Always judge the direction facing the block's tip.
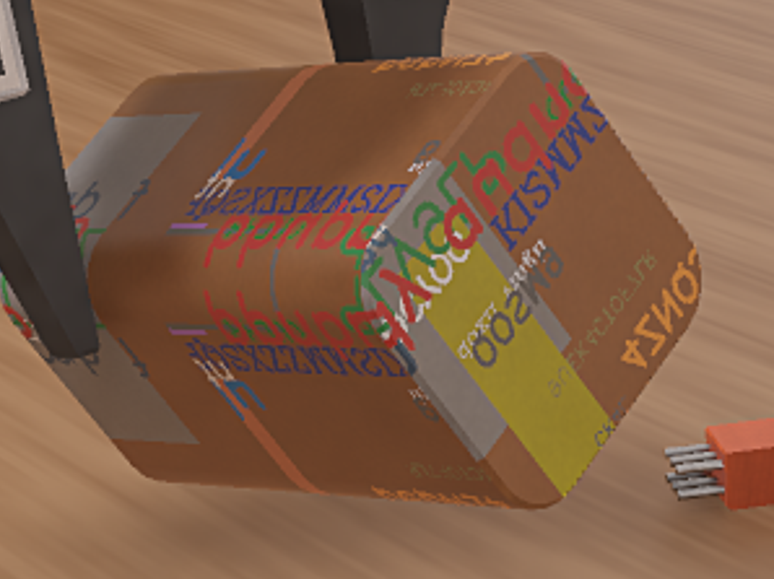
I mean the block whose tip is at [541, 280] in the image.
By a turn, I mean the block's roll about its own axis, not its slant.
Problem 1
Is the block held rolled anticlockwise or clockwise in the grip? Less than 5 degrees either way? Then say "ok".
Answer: anticlockwise

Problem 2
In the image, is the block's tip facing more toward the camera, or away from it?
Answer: toward
